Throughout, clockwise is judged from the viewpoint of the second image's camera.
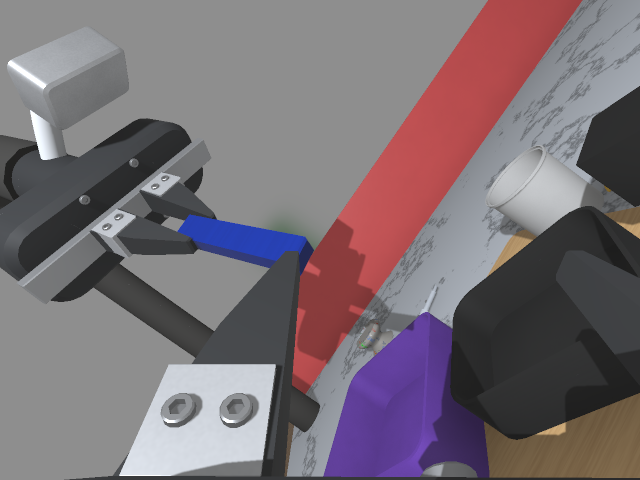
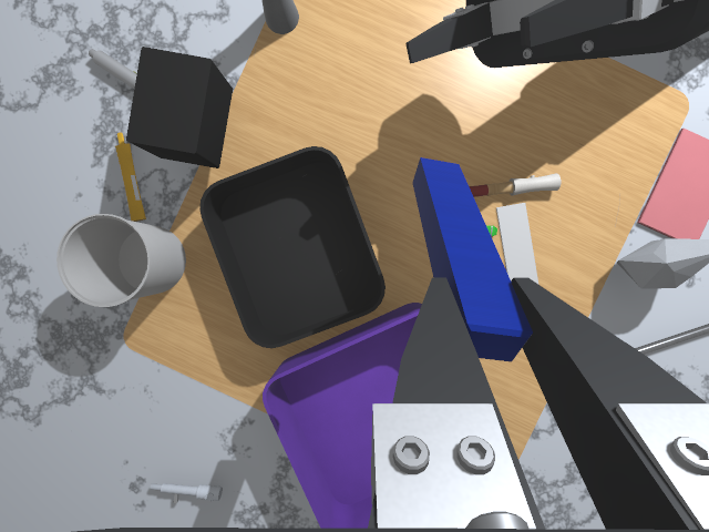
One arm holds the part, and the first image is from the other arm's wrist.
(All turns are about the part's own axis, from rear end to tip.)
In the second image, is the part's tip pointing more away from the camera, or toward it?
away

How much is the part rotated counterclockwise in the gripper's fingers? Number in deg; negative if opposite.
-10.7

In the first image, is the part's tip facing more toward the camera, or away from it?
toward
